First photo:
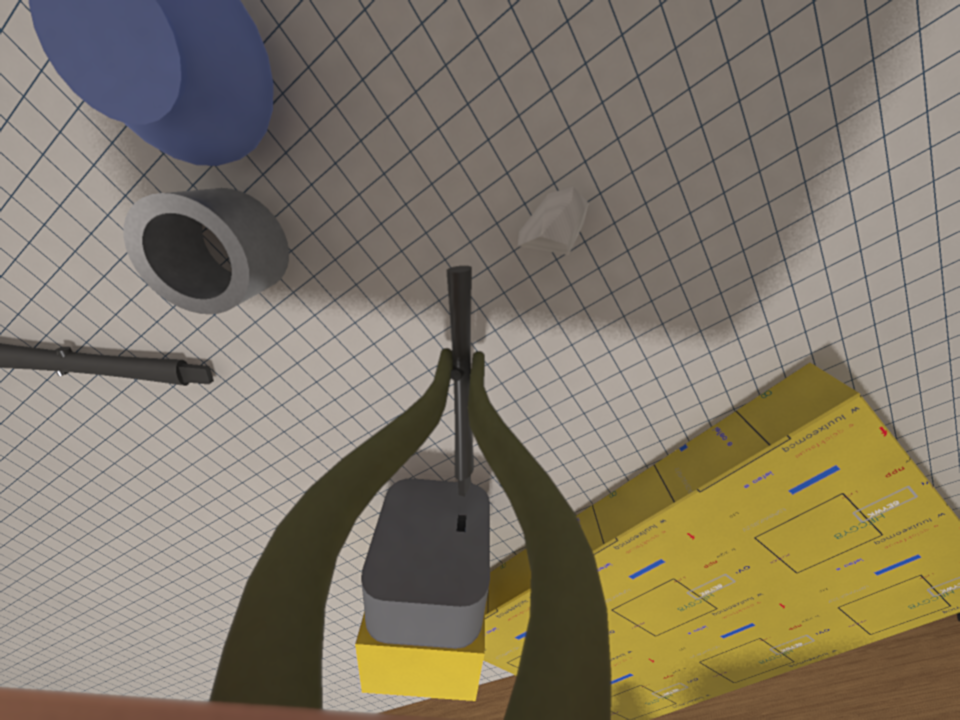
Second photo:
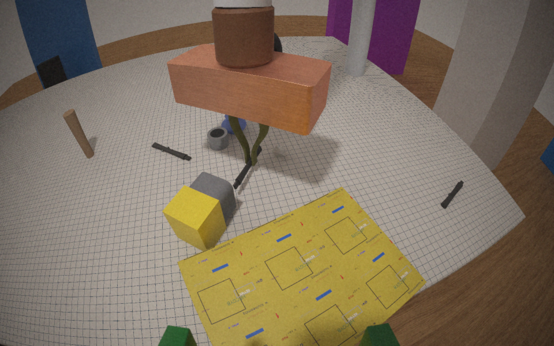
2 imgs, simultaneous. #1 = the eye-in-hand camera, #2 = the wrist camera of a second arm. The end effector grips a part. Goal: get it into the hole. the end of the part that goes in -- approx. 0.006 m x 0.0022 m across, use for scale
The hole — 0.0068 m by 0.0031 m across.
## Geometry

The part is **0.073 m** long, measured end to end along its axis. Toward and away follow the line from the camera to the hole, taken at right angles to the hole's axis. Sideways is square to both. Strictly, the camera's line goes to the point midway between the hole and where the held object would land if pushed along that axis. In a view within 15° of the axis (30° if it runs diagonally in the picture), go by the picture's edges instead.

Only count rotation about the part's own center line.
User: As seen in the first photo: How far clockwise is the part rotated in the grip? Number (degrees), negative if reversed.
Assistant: 18
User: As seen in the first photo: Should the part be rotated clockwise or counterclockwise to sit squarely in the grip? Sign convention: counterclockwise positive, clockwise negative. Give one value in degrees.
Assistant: 18
